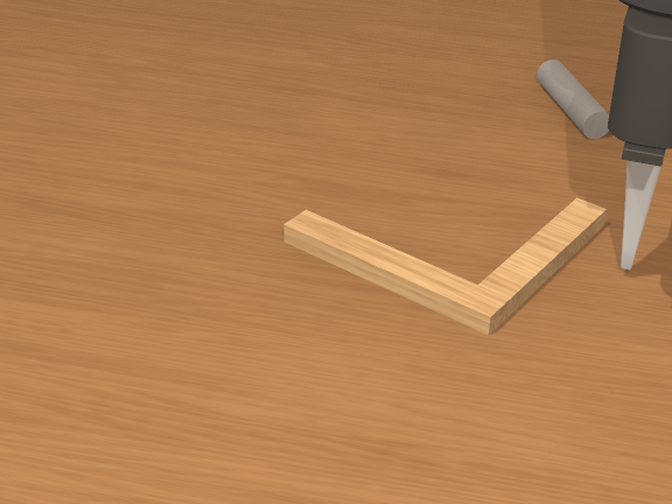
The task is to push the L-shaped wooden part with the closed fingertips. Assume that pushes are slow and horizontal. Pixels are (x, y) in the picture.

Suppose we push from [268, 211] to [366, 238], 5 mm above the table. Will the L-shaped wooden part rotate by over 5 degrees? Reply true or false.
false
